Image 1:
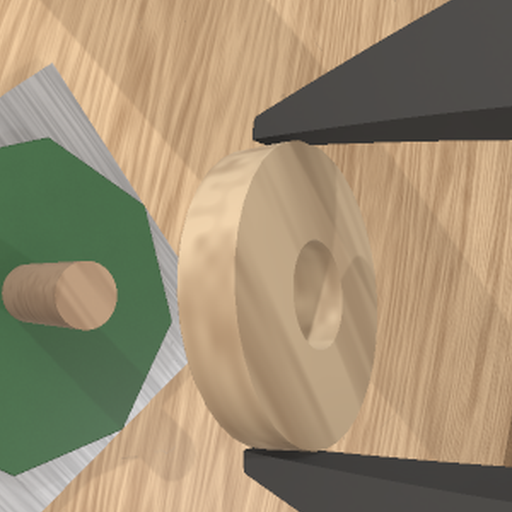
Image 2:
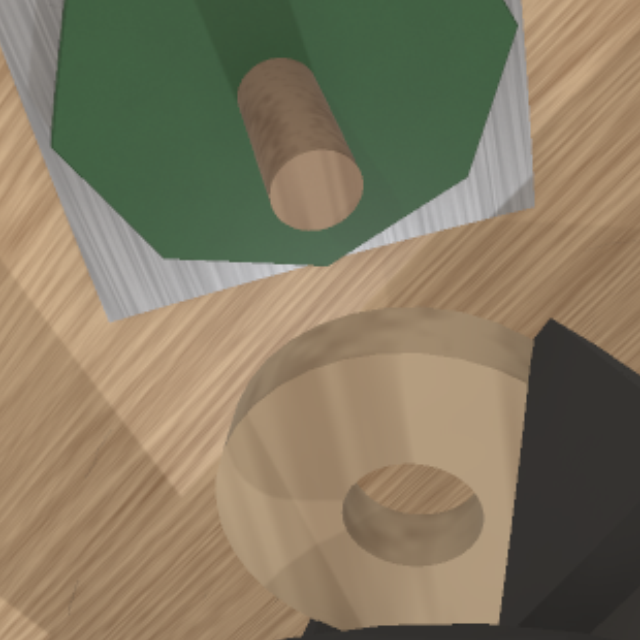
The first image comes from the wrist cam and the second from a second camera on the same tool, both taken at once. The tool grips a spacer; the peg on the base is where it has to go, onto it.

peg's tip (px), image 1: (86, 295)
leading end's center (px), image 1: (267, 298)
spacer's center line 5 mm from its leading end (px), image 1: (296, 296)
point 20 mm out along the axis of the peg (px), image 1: (130, 297)
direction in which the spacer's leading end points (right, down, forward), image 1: [-0.84, 0.05, 0.54]
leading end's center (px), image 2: (417, 465)
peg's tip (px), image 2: (316, 191)
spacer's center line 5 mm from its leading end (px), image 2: (414, 494)
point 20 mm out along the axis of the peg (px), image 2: (344, 261)
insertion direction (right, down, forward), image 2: [-0.22, -0.71, 0.67]
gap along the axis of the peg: 61.6 mm
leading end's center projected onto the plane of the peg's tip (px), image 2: (312, 193)
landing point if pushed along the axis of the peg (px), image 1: (88, 292)
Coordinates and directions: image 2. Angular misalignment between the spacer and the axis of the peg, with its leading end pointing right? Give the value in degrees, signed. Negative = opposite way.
17
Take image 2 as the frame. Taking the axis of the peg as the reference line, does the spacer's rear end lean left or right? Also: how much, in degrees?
left, 17°
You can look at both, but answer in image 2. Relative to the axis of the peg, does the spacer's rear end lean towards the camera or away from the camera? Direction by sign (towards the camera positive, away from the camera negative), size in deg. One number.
11
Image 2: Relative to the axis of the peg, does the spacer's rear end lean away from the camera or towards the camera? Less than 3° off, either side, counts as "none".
towards
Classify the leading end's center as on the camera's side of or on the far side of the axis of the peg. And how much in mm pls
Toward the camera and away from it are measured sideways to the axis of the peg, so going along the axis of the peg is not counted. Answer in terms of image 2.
far side, 0.1 mm
